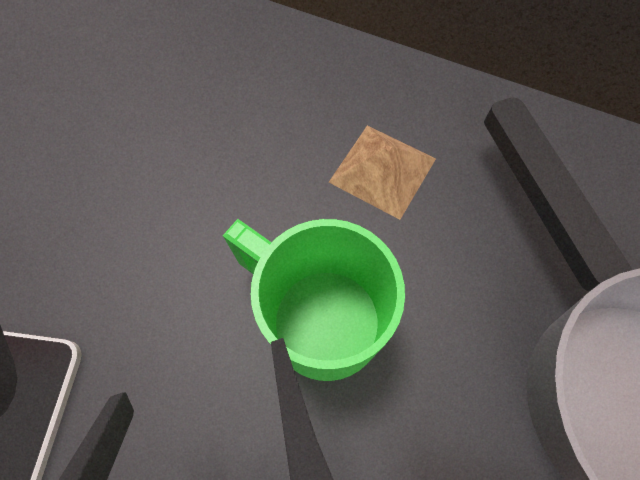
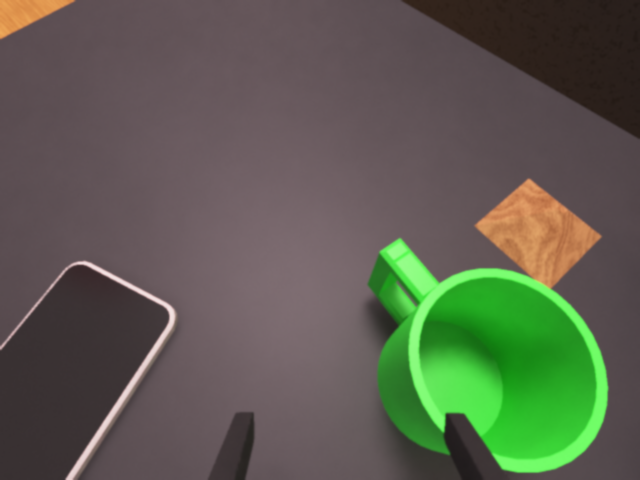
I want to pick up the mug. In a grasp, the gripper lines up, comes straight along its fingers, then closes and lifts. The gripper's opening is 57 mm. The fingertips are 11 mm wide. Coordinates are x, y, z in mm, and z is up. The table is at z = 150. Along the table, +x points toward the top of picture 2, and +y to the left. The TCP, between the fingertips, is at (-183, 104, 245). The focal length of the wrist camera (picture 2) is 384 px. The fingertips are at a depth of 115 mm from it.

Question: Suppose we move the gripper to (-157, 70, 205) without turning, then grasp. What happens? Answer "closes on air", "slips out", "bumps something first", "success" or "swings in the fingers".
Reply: success
